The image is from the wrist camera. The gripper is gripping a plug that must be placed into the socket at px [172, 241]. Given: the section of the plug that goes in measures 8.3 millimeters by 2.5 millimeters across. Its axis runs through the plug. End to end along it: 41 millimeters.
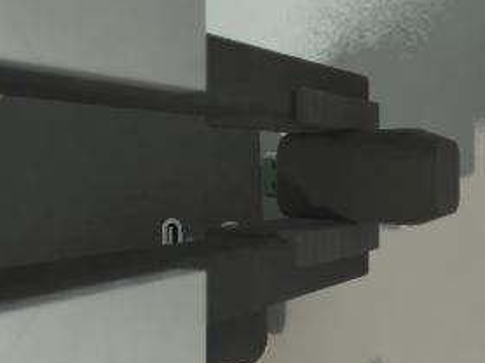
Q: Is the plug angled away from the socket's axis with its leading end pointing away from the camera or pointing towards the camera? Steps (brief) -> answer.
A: If it were straight, the plug would be seen about 34° from end-on
It's seen about 40° from end-on
Its tail end leans 40 - 34 = 6° away from the camera, so its leading end points towards the camera
So: Towards
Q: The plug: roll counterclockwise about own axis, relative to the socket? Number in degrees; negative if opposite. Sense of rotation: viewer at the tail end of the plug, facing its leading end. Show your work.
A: Across its leading end, its midline runs from (267, 153) to (267, 197)
Matched to the socket, that would run from (267, 153) to (266, 197)
So it's rolled about 2° counterclockwise
So: +2
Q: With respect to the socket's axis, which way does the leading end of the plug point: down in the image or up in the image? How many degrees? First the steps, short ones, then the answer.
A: Leading end at (267, 175)
30 mm back along its center line: (390, 176)
If it were straight, that would be at (375, 154)
The difference has a component of 23.3 px down in the image
At about 6.39 px/mm, that's 23.3 / 6.39 = 3.6 mm
Its tail end leans asin(3.6 / 30) = 7° that way, so its leading end points up in the image
So: Up, 7°
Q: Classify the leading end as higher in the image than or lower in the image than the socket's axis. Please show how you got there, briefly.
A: Leading end at (267, 175), socket at (172, 241)
Gap along the axis ≈ 38.2 mm
Pushed straight in, it lands at (172, 193)
Its miss has a component of 48.3 px up in the image
Scale that way ≈ 4.45 px/mm
Offset = 48.3 / 4.45 = 10.9 mm
So: Higher
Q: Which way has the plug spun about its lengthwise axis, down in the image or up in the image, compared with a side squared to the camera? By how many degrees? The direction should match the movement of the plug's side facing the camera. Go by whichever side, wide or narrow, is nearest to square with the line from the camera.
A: Down, 1°
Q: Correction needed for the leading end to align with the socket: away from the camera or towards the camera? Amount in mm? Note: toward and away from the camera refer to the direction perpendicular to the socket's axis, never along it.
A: Towards, 1.5 mm
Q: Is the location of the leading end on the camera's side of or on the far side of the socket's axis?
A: Far side
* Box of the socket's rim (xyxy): [166, 222, 178, 261]
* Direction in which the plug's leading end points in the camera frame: [-0.74, 0.00, 0.67]
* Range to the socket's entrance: 16.6 cm
